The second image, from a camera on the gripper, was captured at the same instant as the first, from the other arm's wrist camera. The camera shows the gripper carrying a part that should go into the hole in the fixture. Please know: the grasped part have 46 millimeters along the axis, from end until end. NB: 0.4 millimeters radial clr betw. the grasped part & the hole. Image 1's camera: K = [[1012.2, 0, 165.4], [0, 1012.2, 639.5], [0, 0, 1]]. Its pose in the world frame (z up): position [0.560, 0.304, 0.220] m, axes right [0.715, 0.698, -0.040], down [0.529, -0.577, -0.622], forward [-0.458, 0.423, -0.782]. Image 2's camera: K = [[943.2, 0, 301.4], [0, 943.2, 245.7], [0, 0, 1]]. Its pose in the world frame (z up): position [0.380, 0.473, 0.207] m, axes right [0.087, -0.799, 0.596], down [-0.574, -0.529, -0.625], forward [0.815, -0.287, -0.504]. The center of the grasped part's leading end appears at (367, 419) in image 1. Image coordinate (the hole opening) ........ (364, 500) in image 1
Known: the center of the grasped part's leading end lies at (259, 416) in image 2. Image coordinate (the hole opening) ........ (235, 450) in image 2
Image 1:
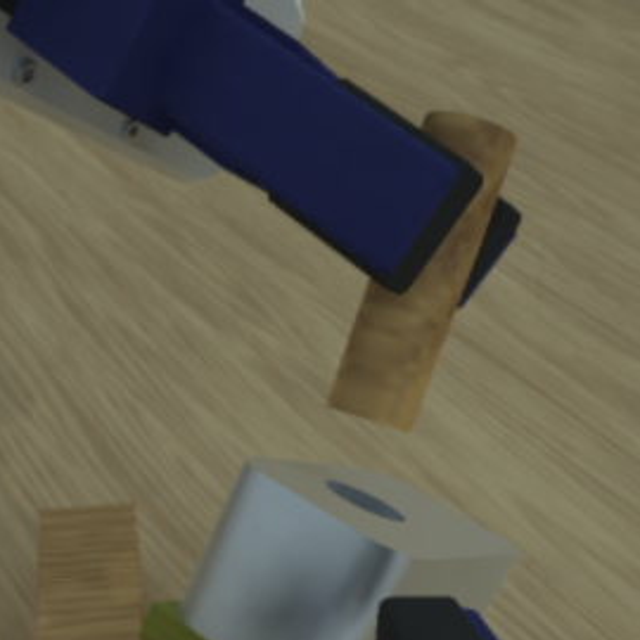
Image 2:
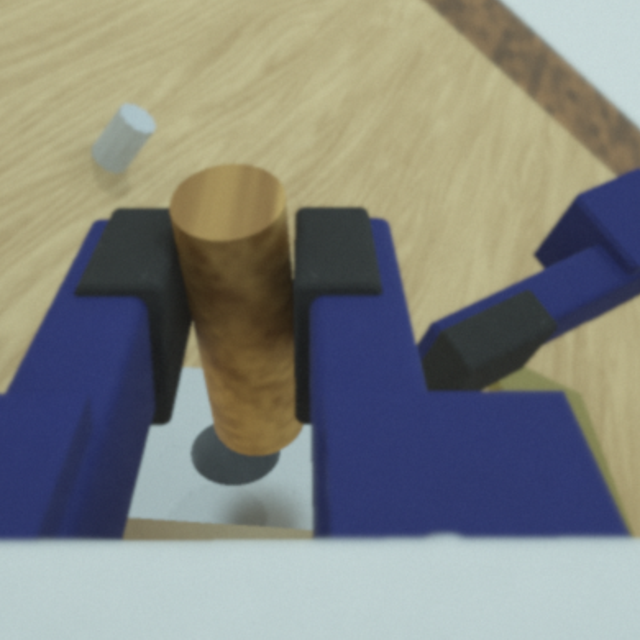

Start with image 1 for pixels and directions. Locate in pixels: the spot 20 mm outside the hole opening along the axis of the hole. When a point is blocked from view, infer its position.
(420, 393)

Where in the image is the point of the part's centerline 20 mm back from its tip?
(410, 299)

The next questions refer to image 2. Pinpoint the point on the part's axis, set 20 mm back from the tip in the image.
(247, 335)

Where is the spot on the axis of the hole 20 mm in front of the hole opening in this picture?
(230, 364)

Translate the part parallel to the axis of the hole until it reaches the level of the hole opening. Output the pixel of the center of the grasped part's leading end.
(261, 470)

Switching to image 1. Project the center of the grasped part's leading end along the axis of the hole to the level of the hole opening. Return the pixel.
(333, 488)

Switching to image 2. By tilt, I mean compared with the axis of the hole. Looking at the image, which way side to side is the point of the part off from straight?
Right

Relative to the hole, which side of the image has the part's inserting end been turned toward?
Right

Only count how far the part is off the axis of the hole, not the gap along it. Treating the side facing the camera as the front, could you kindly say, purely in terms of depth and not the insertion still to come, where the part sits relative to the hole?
In front of it

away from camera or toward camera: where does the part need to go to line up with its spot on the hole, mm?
away from camera, 4.9 mm

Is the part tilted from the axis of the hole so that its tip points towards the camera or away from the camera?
Away

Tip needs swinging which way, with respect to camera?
Toward the camera.

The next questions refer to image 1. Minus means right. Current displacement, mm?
5.8 mm

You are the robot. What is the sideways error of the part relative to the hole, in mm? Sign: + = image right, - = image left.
-5.8 mm
